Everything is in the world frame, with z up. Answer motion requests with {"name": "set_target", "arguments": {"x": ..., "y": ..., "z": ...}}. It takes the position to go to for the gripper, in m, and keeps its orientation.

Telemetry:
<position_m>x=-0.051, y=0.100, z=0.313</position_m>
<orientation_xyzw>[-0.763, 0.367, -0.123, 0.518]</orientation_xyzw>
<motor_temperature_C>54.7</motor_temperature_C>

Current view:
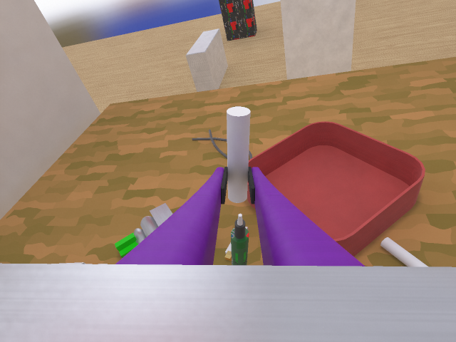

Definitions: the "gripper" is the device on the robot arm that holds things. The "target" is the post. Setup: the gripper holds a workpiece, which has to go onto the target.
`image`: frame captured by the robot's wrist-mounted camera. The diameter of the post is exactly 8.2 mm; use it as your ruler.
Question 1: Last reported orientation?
[-0.763, 0.367, -0.123, 0.518]

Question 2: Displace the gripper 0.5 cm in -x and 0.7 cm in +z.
{"name": "set_target", "arguments": {"x": -0.056, "y": 0.100, "z": 0.320}}
